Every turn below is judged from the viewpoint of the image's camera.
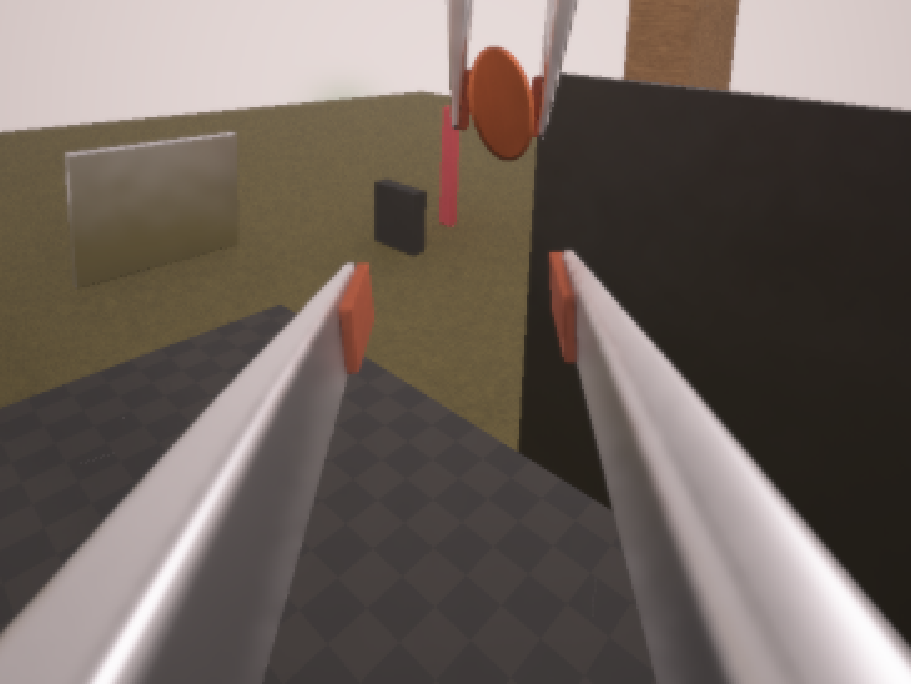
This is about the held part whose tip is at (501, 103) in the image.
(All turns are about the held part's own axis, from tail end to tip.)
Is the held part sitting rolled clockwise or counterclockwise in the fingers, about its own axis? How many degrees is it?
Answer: 16 degrees counterclockwise
